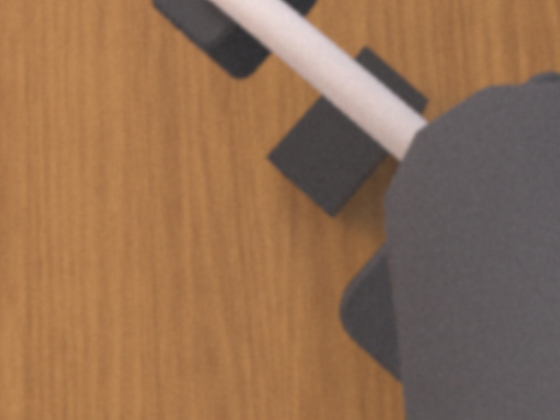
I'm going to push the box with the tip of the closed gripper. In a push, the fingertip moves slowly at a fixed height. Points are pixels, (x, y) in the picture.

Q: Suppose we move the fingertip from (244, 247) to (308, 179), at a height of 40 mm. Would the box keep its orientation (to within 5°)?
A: Yes
